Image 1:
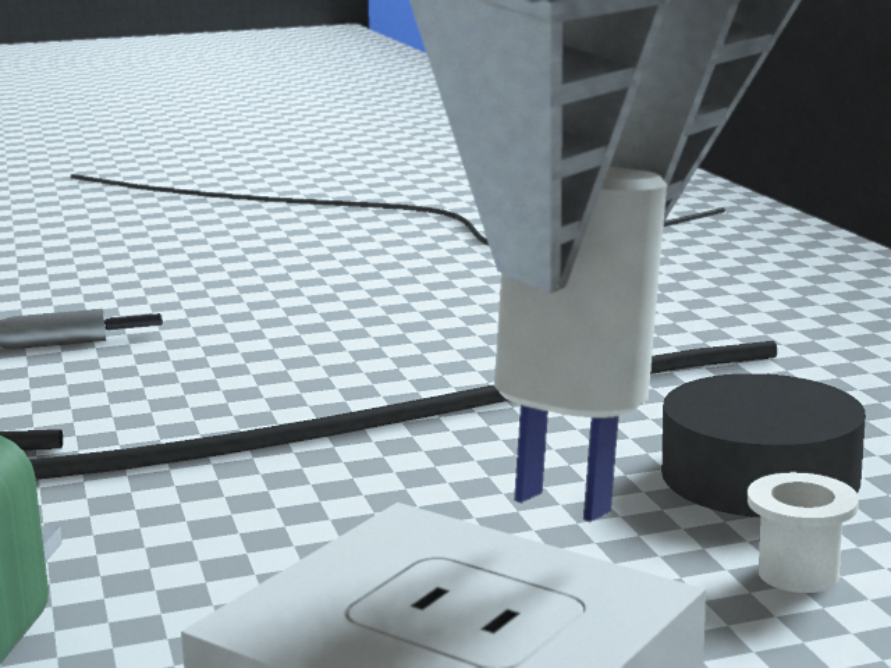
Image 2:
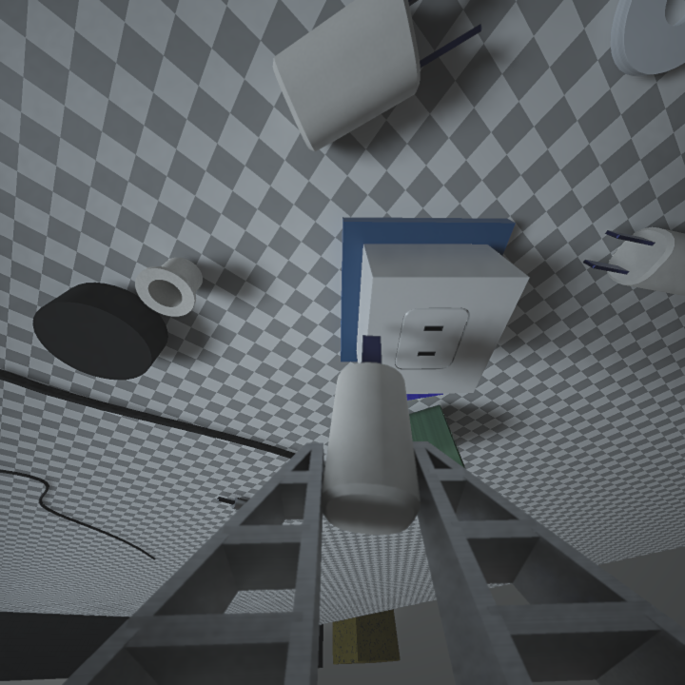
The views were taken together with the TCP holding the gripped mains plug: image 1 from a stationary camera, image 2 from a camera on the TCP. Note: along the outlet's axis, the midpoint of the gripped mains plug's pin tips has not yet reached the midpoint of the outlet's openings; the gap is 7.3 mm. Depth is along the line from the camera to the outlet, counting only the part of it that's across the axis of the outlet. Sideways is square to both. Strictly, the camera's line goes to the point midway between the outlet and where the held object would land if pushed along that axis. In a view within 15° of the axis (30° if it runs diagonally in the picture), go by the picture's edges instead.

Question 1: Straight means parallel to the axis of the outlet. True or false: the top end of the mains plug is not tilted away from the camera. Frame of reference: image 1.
False
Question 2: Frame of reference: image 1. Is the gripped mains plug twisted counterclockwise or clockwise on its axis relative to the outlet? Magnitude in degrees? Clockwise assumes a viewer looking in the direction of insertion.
0°
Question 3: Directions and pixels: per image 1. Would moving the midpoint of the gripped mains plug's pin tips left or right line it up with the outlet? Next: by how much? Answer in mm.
left, 15.1 mm
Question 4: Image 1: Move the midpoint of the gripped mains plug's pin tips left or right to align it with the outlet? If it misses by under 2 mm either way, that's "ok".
left
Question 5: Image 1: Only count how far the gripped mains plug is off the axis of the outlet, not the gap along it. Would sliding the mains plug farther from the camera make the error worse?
Yes
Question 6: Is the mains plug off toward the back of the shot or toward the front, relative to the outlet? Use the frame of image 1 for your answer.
Toward the back
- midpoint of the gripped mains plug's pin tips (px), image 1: (562, 508)
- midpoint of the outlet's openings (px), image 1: (464, 609)
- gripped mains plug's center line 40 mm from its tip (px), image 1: (580, 260)
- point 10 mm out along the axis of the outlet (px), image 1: (463, 548)
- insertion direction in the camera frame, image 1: [0.03, 0.95, 0.31]
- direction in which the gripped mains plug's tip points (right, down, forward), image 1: [-0.05, 0.98, 0.21]
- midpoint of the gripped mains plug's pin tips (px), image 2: (370, 350)
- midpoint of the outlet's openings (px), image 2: (429, 341)
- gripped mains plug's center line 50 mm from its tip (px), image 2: (368, 496)
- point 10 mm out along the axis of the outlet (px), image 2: (437, 358)
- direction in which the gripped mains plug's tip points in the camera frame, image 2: [0.09, -0.62, 0.78]
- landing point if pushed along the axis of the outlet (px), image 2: (367, 338)
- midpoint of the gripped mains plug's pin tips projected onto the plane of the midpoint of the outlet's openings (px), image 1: (562, 549)
